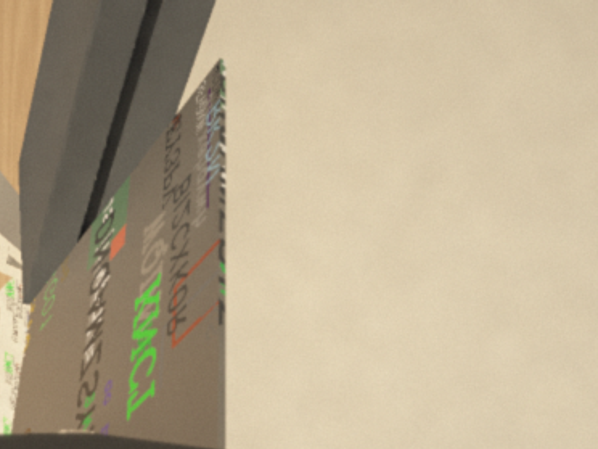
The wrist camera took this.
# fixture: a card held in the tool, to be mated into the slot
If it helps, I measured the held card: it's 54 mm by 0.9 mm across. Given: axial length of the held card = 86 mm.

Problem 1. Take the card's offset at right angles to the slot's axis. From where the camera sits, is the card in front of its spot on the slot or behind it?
behind
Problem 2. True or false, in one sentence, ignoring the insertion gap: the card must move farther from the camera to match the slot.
False, it must not move farther from the camera.
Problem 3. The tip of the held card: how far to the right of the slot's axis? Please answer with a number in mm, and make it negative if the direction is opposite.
-2.0
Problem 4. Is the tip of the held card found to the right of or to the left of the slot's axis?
left
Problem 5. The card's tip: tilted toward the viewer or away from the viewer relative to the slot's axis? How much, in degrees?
1° away
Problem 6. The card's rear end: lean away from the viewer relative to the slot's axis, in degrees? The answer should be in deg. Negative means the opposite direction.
-1
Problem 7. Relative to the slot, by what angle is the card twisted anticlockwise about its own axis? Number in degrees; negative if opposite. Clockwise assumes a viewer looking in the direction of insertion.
-16
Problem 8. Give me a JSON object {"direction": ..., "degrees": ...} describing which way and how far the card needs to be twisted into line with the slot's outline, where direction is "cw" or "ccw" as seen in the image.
{"direction": "ccw", "degrees": 16}
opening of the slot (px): [120, 118]
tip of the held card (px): [115, 197]
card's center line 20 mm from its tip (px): [106, 295]
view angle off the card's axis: 40°
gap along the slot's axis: 9.8 mm
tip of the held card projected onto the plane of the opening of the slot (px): [111, 153]
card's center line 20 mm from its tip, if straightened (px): [127, 296]
